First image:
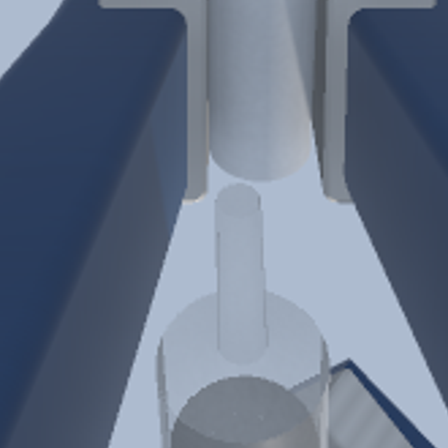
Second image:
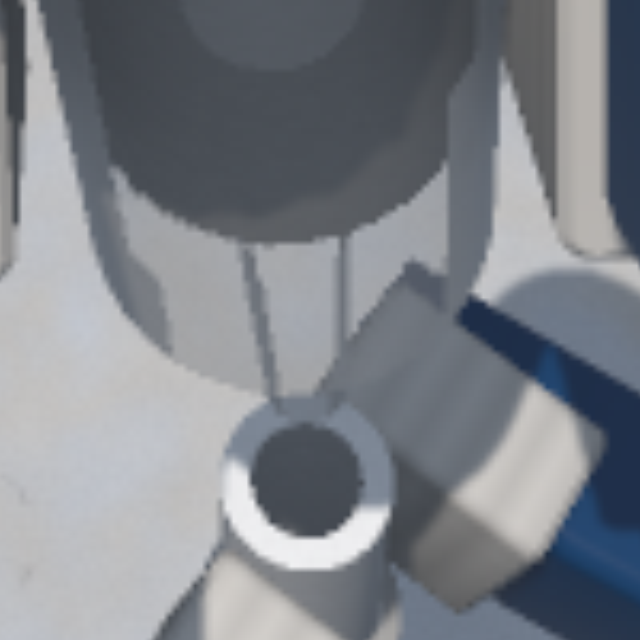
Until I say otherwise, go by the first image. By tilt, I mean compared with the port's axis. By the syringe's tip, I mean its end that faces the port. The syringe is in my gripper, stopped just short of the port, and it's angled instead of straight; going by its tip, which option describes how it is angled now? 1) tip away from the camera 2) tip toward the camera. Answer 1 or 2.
2

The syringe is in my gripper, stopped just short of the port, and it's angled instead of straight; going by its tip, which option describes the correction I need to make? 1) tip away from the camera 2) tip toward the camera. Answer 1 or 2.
1

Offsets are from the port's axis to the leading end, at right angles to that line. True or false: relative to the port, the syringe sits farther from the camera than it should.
True

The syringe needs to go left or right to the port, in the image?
Right
